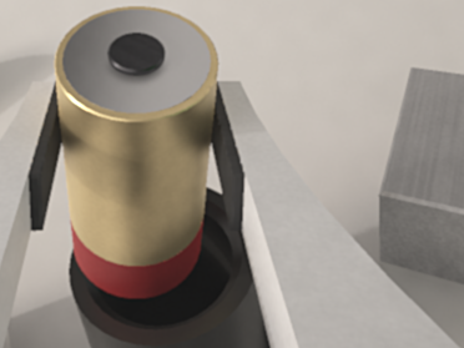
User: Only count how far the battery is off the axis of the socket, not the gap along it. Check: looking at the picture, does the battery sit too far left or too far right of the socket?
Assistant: Too far left

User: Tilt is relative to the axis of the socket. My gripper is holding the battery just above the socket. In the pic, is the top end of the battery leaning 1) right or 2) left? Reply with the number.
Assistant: 1

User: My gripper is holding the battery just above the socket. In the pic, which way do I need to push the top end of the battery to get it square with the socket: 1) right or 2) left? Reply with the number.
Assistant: 2

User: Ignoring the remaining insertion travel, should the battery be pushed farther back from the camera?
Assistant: No.

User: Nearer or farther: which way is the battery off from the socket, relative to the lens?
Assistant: Farther

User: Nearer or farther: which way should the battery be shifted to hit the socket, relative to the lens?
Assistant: Nearer

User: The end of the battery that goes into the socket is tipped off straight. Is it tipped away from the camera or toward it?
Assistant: away

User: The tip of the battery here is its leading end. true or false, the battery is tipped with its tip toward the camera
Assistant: false

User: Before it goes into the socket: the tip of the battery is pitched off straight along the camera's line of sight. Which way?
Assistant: Away from the lens
